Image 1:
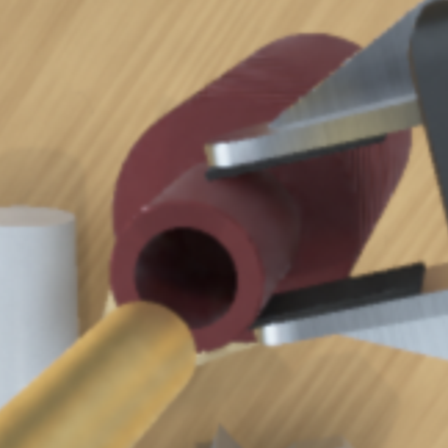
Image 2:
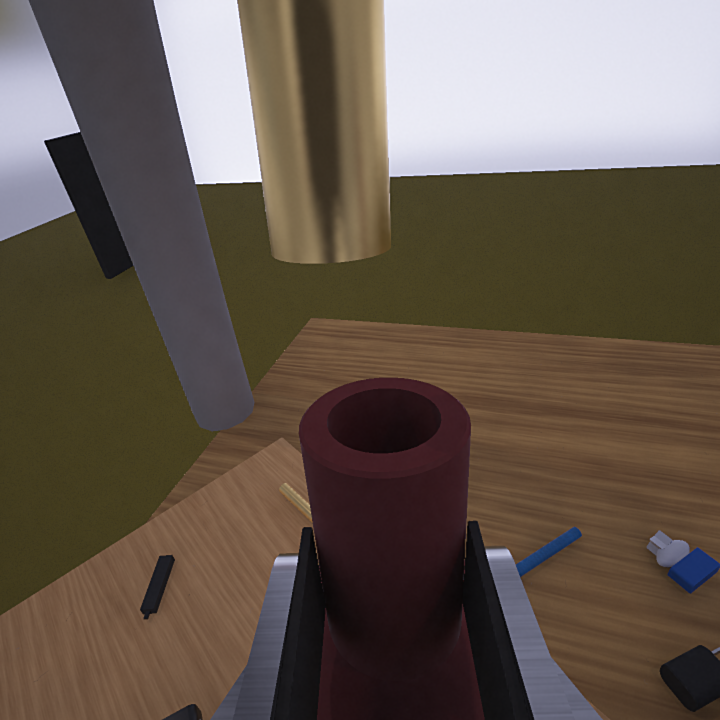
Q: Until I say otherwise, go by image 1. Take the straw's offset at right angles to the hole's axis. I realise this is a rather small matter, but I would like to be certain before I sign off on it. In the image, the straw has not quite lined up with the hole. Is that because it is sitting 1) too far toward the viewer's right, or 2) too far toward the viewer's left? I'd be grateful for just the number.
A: 2
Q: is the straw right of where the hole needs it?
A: no
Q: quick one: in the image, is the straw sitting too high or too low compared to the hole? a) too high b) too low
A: b
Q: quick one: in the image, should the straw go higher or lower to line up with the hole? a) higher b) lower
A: a
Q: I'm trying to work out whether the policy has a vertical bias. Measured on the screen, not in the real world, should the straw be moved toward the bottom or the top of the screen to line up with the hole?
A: Top
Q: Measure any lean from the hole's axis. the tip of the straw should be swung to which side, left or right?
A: left
